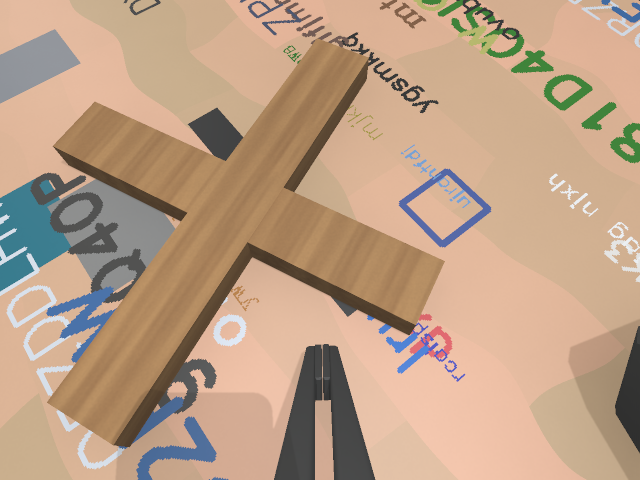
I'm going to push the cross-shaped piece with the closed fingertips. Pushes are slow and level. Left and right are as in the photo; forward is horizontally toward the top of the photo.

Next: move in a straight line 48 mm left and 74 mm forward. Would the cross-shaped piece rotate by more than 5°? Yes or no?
Yes
